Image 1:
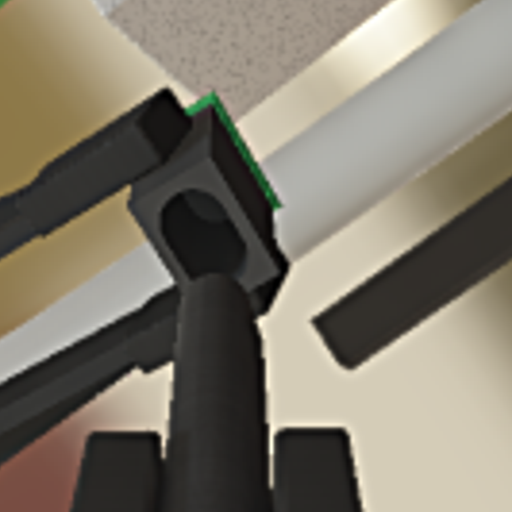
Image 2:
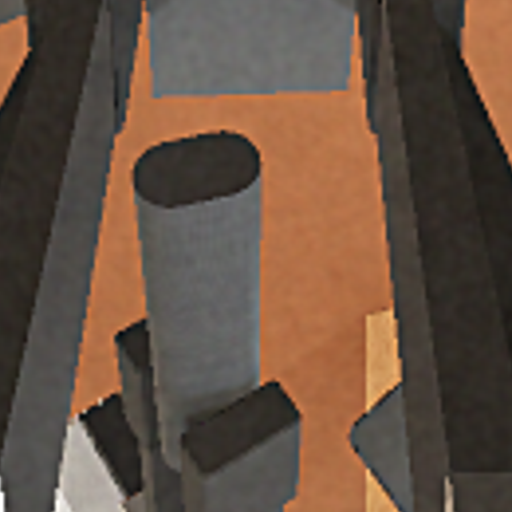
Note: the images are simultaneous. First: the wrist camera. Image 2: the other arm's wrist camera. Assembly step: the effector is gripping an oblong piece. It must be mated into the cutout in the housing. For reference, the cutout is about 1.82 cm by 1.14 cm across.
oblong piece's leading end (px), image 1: (222, 327)
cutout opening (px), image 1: (204, 240)
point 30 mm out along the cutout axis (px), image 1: (201, 300)
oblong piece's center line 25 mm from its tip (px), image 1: (221, 390)
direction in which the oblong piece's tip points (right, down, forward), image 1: [-0.01, -0.46, 0.89]
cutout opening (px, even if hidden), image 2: (247, 41)
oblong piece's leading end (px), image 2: (196, 168)
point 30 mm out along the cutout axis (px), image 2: (245, 183)
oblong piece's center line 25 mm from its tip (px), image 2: (201, 267)
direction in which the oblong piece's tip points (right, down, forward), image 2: [0.01, -0.69, -0.72]
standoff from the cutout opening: 25.4 mm
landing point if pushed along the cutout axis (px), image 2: (192, 46)
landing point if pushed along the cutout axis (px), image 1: (222, 274)

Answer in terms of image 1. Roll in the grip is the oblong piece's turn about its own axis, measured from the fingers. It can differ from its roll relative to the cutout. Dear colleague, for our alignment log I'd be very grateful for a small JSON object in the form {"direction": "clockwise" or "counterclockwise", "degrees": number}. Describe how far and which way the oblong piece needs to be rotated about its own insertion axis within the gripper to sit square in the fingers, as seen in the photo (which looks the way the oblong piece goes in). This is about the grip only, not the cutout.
{"direction": "clockwise", "degrees": 18}

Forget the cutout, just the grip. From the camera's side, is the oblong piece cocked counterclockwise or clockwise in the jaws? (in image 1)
counterclockwise

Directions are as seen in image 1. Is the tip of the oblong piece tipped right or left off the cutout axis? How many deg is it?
0°

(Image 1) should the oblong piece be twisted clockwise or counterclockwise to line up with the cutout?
counterclockwise

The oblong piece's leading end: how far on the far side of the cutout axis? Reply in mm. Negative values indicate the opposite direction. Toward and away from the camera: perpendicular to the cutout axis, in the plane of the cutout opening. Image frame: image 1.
5.8

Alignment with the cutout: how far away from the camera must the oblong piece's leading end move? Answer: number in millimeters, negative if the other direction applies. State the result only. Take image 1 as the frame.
-5.8
